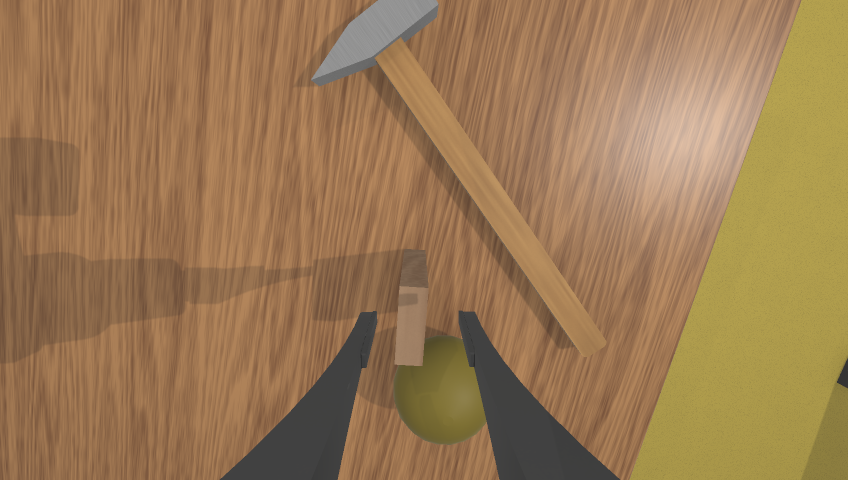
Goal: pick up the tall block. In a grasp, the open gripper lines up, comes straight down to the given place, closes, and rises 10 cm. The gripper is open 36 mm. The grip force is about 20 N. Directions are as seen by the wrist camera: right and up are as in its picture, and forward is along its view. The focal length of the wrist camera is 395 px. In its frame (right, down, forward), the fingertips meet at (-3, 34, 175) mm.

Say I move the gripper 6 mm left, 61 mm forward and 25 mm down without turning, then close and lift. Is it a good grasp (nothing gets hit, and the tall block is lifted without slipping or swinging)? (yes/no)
yes

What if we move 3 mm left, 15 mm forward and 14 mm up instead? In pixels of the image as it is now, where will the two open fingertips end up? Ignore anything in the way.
(374, 282) and (448, 281)

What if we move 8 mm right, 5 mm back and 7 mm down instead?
(394, 336) and (478, 335)
